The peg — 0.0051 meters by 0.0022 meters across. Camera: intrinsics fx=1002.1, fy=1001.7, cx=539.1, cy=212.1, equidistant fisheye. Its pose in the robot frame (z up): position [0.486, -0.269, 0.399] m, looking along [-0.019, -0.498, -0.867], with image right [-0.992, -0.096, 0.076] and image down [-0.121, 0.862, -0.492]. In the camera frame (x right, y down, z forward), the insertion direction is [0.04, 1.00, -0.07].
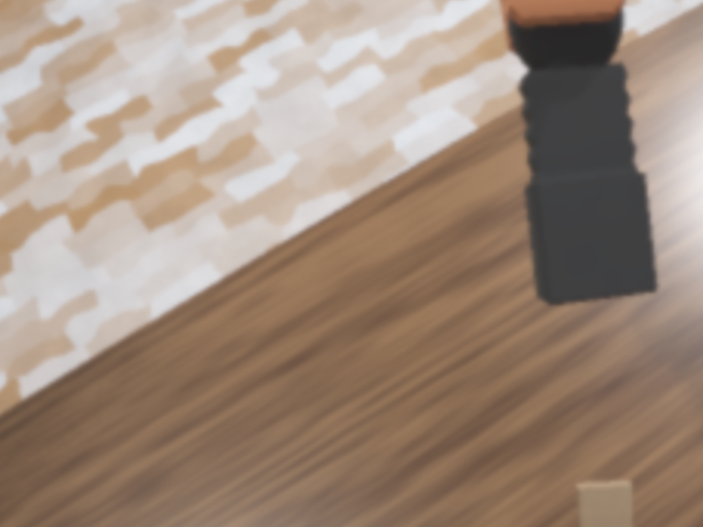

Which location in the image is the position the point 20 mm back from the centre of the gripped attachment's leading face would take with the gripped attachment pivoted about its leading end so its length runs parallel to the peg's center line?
[586, 86]
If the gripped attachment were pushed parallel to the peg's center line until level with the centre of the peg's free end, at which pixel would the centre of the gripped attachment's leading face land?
[603, 484]
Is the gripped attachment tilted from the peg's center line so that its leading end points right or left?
right
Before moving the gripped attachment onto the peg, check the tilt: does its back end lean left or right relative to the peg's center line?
left
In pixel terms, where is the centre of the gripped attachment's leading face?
[596, 295]
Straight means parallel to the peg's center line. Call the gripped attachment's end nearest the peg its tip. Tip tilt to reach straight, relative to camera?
6° toward the camera.
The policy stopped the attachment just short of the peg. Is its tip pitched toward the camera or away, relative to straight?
Its tip is pitched away from the camera.
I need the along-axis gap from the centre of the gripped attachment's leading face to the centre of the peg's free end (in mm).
18.1 mm
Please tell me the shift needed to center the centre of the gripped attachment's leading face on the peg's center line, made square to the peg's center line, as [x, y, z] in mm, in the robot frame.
[0.0, 0.0, 0.0]
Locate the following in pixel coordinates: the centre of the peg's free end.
[603, 484]
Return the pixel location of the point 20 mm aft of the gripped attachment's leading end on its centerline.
[572, 84]
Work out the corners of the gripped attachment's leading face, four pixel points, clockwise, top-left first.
[535, 298], [639, 285], [659, 291], [548, 306]
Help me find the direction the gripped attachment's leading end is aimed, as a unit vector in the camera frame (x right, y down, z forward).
[0.11, 0.99, 0.03]
